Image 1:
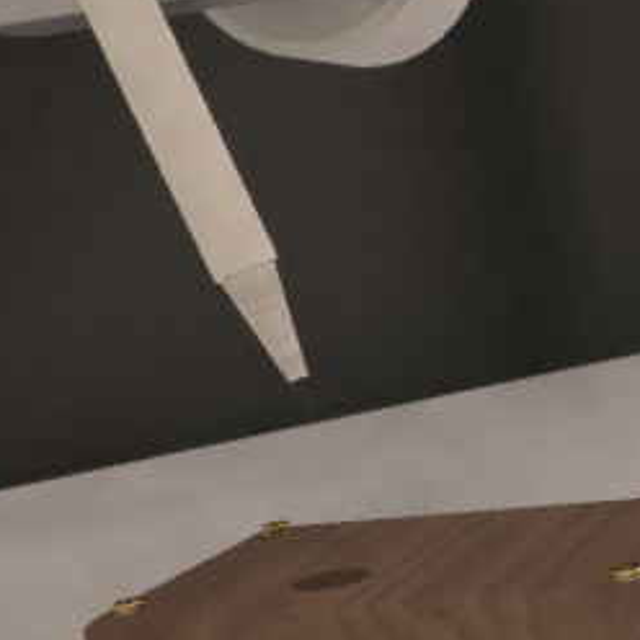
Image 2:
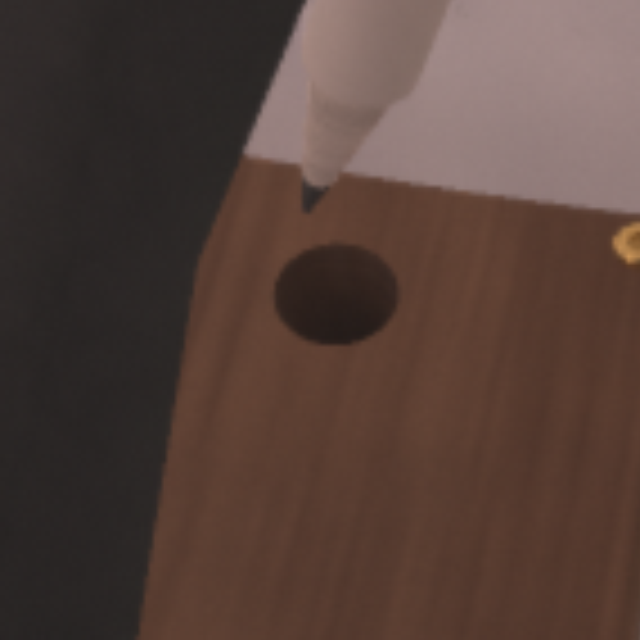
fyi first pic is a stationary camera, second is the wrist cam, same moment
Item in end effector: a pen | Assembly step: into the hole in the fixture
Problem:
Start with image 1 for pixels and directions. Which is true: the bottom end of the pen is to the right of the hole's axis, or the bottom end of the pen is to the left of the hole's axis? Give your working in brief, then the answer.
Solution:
Bottom at (315, 414), hole at (331, 579)
Gap along the axis ≈ 25.5 mm
Pushed straight in, it lands at (345, 568)
Its miss has a component of 15.5 px to the right
Scale that way ≈ 6.31 px/mm
Offset = 15.5 / 6.31 = 2.5 mm
=> Right
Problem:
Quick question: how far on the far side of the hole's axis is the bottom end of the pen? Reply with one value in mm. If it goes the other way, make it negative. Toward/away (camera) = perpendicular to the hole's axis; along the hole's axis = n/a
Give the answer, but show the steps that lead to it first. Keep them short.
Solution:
Image 1: bottom at (315, 414), hole at (331, 579)
Image 2: bottom at (306, 208), hole at (336, 293)
Let g be the gap along the axis, d the offset away from image 1's camera, and s the offset to the right in image 1
s ≈ 2.5 mm
In image 1 it looks 26.2 mm out along the axis: 0.98 g + 0.22 d = 26.2
In image 2 it looks 8.3 mm out along the axis: 0.54 g - 0.83 d - 0.11 s = 8.3
Solving: g = 25.4 mm, d = 6.2 mm
=> +6.2
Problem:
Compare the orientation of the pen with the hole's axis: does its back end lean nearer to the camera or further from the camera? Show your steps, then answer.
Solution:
If it were straight, the pen would be seen about 83° from end-on
It's seen about 89° from end-on
Its back end leans 89 - 83 = 6° further from the camera, so its bottom points nearer to the camera
=> Further
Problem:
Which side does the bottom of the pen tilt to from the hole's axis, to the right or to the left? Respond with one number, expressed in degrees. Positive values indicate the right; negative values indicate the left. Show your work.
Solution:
Bottom at (315, 414)
50 mm back along its center line: (170, 110)
If it were straight, that would be at (252, 85)
The difference has a component of 85.9 px to the left
At about 6.78 px/mm, that's 85.9 / 6.78 = 12.7 mm
Its back end leans asin(12.7 / 50) = 15° that way, so its bottom points to the right
=> +15
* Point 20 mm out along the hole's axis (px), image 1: (307, 456)
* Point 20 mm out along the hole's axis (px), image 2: (321, 184)
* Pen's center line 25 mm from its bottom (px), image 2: (363, 52)
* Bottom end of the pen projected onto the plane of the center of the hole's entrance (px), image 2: (327, 347)
